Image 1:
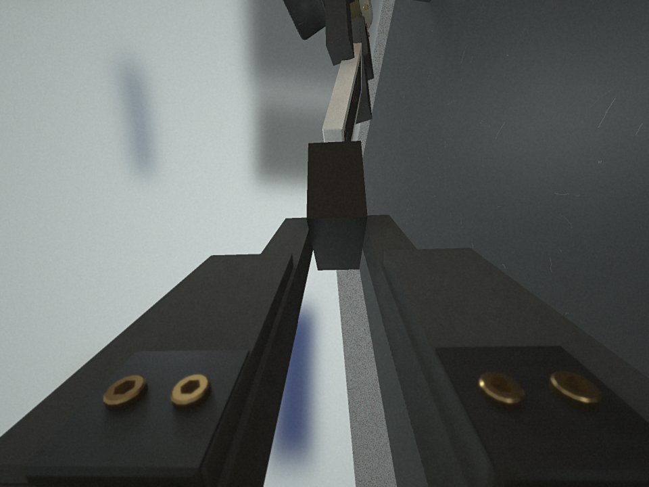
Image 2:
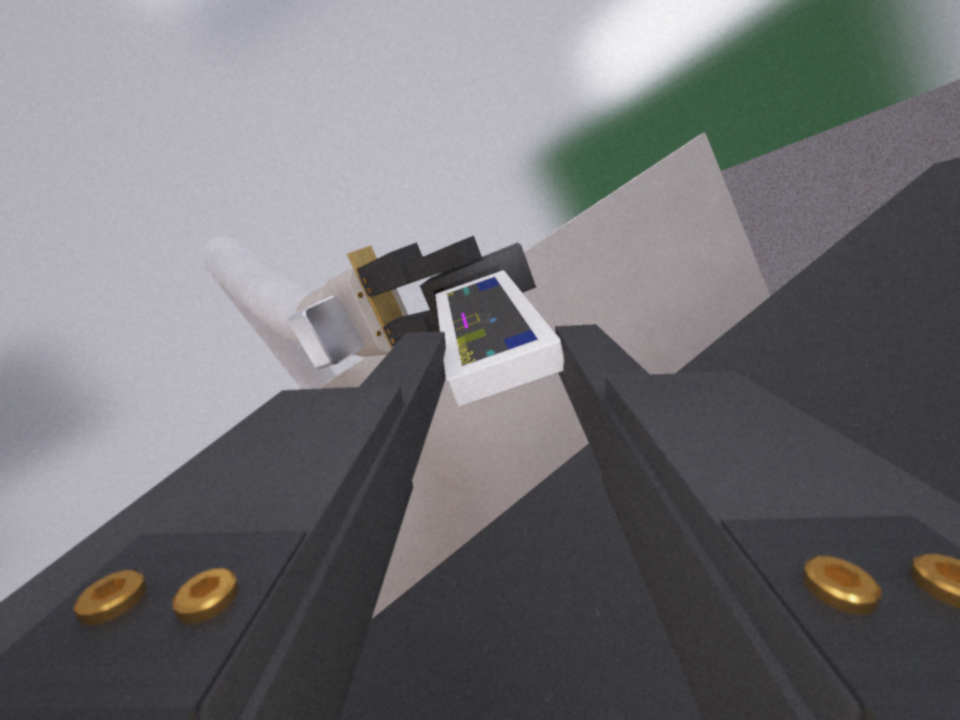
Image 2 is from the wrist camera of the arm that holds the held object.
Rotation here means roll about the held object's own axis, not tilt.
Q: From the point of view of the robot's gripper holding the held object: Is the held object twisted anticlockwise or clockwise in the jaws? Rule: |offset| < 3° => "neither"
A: Anticlockwise
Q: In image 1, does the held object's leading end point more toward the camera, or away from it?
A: Toward
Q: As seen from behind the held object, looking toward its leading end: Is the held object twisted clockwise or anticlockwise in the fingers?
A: Anticlockwise
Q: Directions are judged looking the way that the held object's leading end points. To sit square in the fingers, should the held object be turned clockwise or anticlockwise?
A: Clockwise
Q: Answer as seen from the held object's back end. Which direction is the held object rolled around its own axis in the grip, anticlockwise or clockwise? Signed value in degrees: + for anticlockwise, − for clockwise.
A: 14
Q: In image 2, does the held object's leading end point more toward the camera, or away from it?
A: Away
